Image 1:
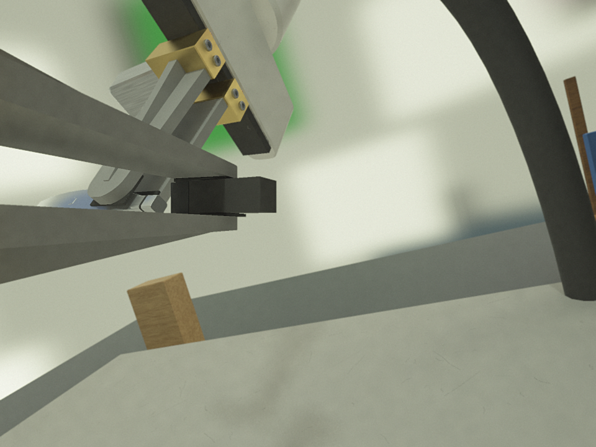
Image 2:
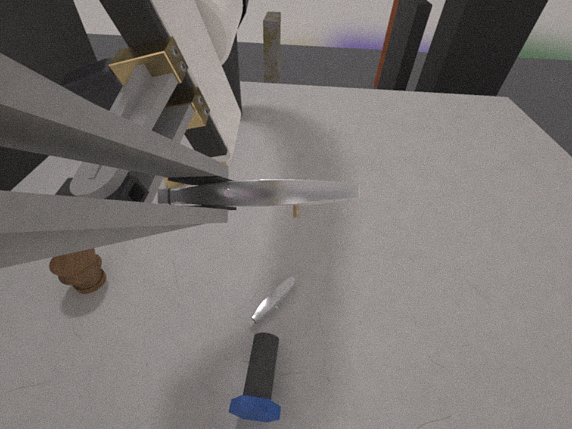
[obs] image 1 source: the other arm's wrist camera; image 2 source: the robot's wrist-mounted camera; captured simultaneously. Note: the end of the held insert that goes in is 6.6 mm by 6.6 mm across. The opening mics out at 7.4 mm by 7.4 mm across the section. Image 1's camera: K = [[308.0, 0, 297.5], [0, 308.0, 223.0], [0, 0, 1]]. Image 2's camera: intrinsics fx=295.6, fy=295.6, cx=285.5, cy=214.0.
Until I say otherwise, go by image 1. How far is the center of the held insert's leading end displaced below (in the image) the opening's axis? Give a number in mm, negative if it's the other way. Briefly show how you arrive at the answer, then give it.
Leading end at (159, 205), opening at (181, 199)
Gap along the axis ≈ 11.5 mm
Pushed straight in, it lands at (181, 205)
Its miss has a component of 5.9 px down in the image
Scale that way ≈ 2.7 px/mm
Offset = 5.9 / 2.7 = 2.2 mm
Final answer: +2.2
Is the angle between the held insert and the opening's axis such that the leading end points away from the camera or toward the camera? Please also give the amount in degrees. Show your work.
Leading end at (159, 205)
30 mm back along its center line: (107, 207)
If it were straight, that would be at (108, 207)
The difference has a component of 1.1 px toward the camera
At about 2.28 px/mm, that's 1.1 / 2.28 = 0.5 mm
Its back end leans asin(0.5 / 30) = 1° that way, so its leading end points away from the camera
Final answer: 1° away
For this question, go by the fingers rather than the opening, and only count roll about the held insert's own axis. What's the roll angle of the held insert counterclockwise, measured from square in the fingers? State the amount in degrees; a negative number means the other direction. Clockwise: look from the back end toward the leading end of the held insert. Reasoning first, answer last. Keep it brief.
Across its leading end, its midline runs from (155, 212) to (163, 199)
Square in the fingers, that would run from (155, 212) to (163, 198)
So it's rolled about 2° counterclockwise
Final answer: +2
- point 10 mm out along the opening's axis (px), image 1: (161, 200)
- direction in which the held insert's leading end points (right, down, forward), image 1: [0.92, 0.00, -0.40]
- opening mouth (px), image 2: (137, 193)
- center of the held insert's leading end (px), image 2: (162, 197)
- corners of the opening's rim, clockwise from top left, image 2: (135, 181), (146, 192), (138, 206), (127, 195)
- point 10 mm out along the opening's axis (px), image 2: (157, 193)
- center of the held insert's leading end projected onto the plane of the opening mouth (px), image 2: (140, 197)
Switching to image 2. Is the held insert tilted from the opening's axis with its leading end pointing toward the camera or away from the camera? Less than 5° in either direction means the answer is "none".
none
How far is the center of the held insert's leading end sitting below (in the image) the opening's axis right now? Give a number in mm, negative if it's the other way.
+1.5
